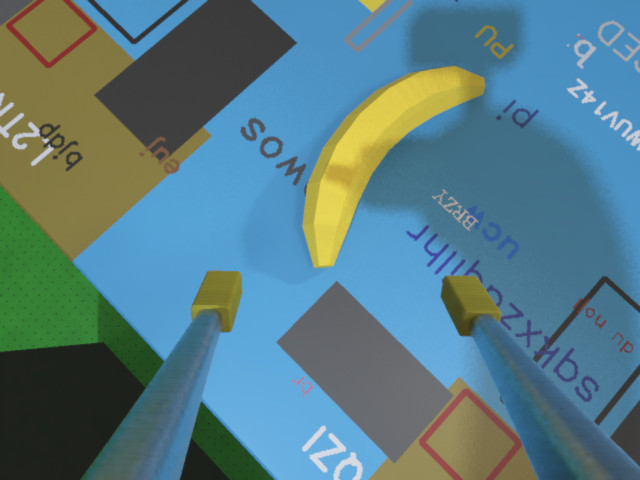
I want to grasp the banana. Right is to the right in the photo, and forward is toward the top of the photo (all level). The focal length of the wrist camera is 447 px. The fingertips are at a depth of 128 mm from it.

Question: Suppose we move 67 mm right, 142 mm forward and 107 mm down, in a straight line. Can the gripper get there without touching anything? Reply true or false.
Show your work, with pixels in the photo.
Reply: Path of the gripper's tip: (342, 284) to (439, 56)
Height above the table: 150 mm to 43 mm
Nothing is in the way.
Answer: true

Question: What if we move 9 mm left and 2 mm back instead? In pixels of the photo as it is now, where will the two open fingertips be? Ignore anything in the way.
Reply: (210, 290) and (411, 294)

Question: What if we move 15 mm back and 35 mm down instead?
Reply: (254, 334) and (414, 337)

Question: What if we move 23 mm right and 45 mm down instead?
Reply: (318, 293) and (465, 296)

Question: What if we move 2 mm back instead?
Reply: (242, 289) and (441, 293)

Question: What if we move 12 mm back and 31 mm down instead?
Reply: (253, 326) and (416, 329)

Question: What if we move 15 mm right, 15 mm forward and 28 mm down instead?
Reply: (297, 248) and (458, 251)

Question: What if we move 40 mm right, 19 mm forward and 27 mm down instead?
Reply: (368, 236) and (527, 239)

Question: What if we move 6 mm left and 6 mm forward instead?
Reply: (222, 260) and (420, 264)
